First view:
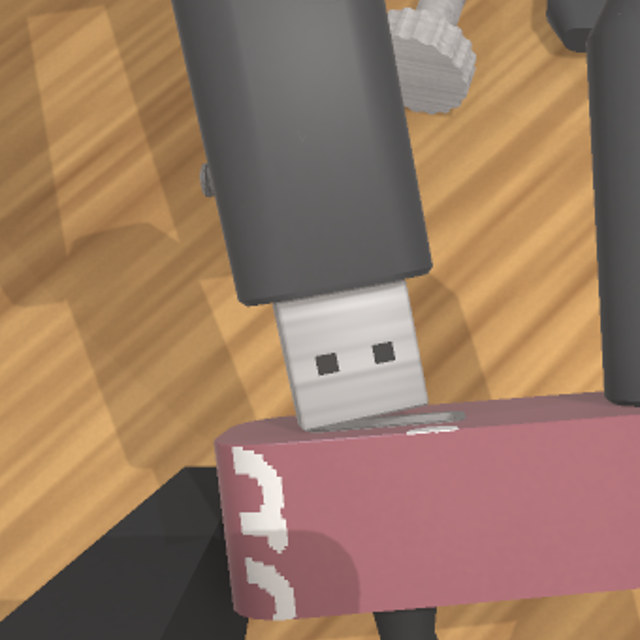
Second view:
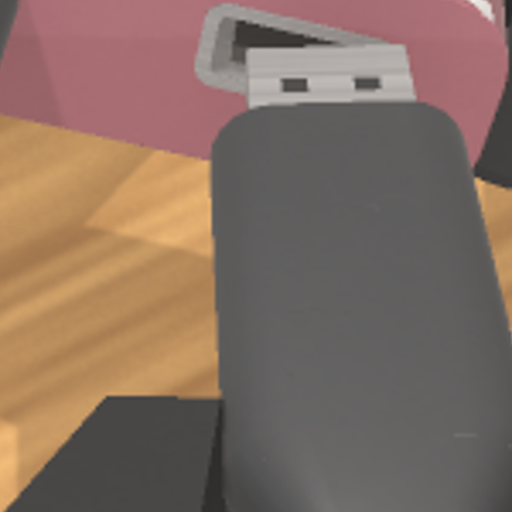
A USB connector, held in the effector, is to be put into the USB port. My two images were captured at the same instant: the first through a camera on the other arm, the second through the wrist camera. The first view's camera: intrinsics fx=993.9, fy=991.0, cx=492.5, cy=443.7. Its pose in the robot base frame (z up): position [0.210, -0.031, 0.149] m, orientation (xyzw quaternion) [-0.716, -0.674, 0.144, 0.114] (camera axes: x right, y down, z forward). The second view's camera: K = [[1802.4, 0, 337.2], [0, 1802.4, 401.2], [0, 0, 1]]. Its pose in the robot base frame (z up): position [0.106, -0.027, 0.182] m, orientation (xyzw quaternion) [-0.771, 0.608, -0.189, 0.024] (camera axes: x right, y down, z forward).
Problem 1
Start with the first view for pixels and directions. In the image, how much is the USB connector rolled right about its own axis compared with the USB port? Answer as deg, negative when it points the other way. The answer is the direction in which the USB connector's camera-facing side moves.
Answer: 13
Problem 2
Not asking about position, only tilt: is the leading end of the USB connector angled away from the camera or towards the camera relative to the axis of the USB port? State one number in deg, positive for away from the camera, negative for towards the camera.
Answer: 2
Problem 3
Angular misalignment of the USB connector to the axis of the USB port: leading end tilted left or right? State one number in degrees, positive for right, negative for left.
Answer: 6
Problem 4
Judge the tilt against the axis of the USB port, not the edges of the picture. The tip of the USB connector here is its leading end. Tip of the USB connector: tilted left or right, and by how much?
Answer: Right by 6°
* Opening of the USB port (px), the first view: (388, 421)
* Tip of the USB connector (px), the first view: (363, 415)
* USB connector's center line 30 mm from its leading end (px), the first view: (297, 87)
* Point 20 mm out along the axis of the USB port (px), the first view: (368, 207)
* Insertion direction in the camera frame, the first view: [0.07, 0.98, 0.17]
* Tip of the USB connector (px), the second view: (325, 71)
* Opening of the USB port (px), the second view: (295, 63)
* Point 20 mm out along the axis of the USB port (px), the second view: (282, 217)
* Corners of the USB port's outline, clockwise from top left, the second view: (221, 15), (384, 53), (367, 109), (207, 72)
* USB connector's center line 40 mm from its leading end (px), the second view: (374, 421)
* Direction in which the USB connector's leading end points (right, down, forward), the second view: [-0.08, -0.65, 0.75]
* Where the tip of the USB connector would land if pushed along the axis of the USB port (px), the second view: (325, 65)
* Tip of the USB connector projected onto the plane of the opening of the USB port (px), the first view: (364, 423)
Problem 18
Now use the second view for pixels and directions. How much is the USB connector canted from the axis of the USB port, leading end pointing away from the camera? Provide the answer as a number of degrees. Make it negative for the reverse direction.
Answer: 1
